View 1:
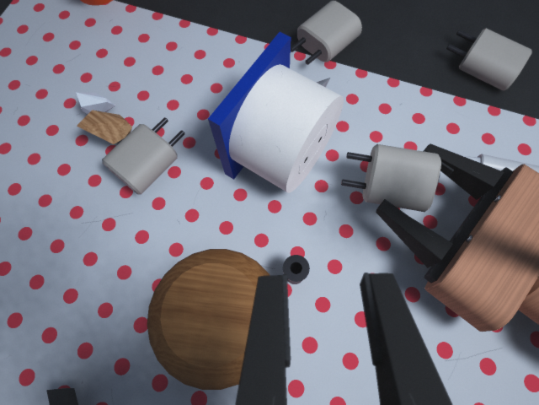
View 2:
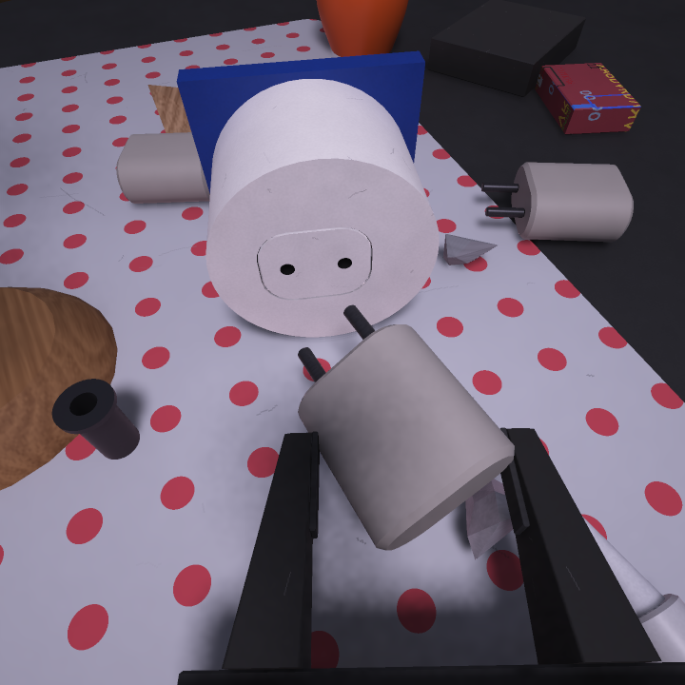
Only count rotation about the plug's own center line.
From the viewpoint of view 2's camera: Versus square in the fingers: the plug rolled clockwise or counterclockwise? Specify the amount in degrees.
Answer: counterclockwise, 30 deg
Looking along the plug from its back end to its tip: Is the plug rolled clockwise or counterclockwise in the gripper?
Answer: counterclockwise
